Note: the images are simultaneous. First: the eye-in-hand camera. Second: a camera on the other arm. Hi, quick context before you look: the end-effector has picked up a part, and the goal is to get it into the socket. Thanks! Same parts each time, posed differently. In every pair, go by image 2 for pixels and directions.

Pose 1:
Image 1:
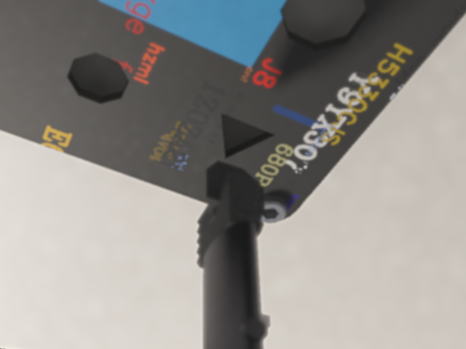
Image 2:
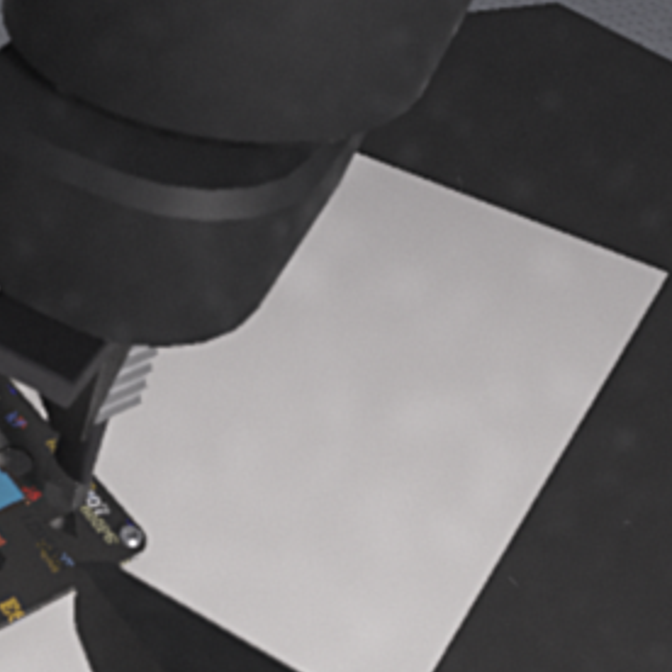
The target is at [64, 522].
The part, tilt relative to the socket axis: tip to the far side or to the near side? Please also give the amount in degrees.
2 degrees to the near side
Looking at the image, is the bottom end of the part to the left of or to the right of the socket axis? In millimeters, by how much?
1.8 mm left
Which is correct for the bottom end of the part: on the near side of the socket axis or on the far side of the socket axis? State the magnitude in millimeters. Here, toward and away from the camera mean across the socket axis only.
1.7 mm to the near side

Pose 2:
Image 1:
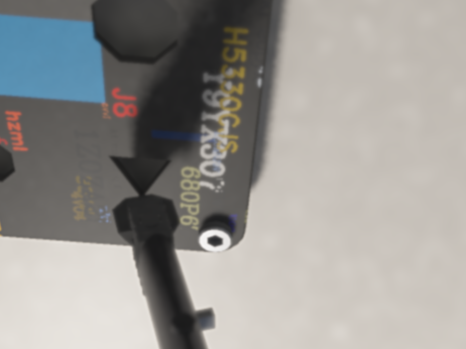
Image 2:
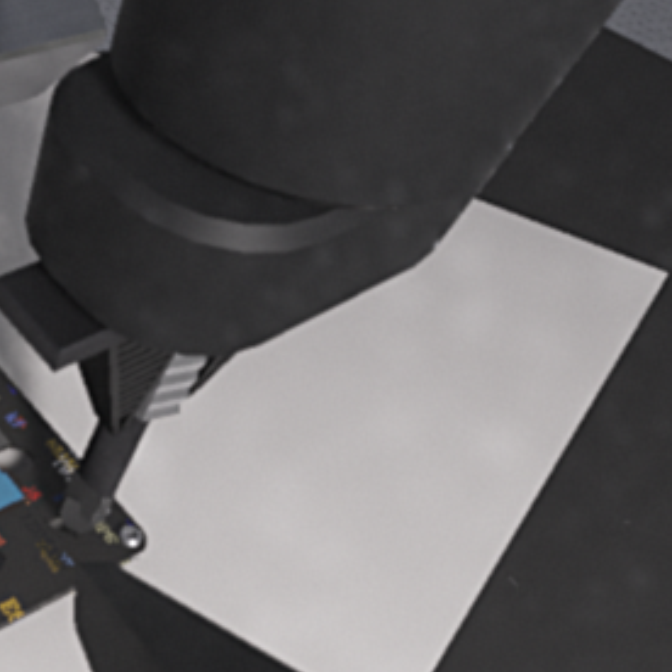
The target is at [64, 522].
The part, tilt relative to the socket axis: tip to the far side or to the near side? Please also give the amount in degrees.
16 degrees to the near side
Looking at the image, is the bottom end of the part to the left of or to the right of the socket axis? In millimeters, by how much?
3.0 mm right
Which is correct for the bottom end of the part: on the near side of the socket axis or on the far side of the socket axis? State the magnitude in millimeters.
2.9 mm to the near side

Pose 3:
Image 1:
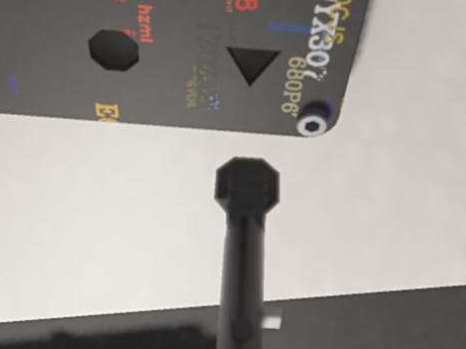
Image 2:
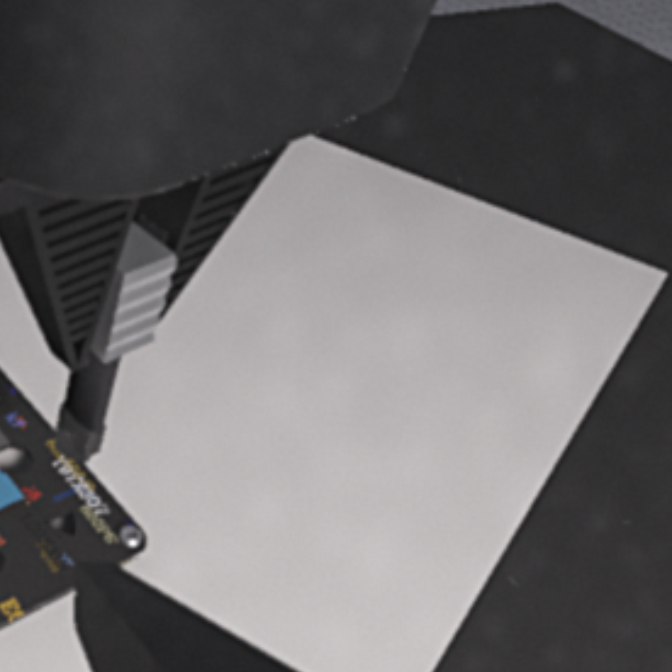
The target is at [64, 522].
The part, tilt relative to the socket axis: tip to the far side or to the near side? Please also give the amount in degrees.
0 degrees
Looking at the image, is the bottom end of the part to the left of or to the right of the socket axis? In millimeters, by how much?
1.4 mm left
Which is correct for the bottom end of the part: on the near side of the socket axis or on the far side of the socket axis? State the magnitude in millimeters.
1.4 mm to the far side

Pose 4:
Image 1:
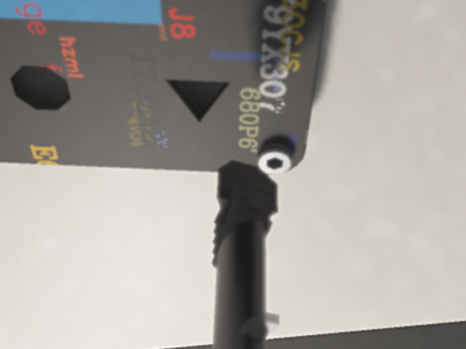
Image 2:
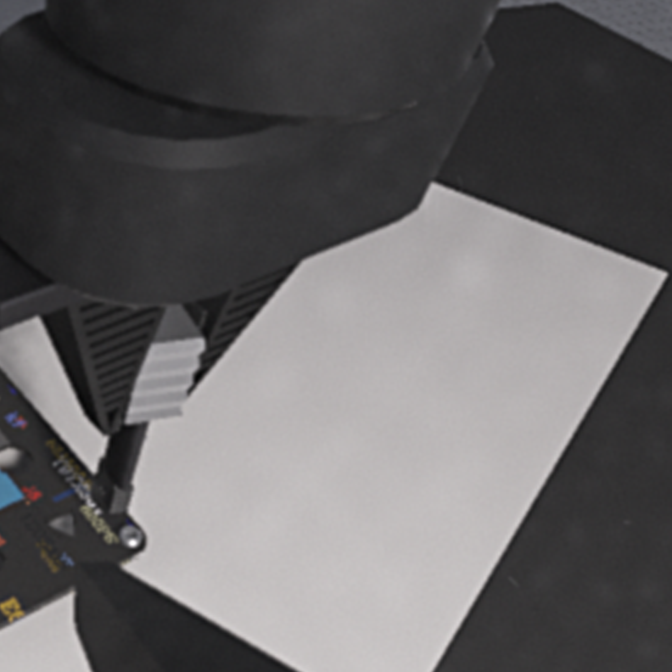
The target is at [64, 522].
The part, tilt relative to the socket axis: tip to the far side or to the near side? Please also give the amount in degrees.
2 degrees to the near side
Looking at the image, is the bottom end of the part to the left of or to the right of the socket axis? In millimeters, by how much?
10.5 mm right
